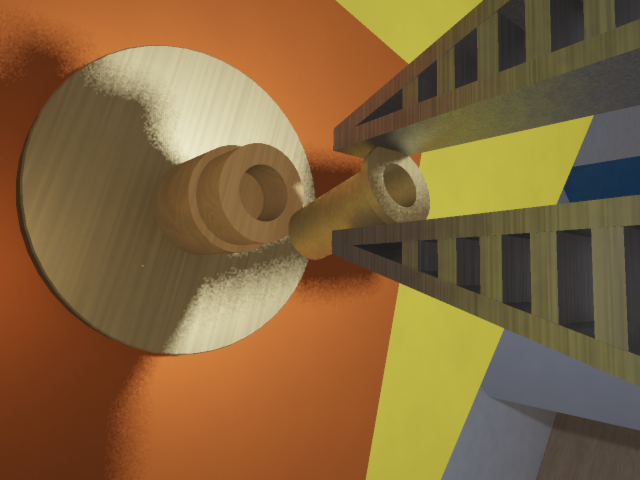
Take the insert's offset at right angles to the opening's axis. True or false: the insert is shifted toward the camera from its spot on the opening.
False

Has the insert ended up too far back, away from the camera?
Yes

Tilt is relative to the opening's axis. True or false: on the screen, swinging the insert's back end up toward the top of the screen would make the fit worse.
True

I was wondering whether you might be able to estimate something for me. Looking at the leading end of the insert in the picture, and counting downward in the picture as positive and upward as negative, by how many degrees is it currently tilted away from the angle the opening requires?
+15.2°

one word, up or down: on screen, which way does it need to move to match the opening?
up

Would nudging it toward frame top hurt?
No
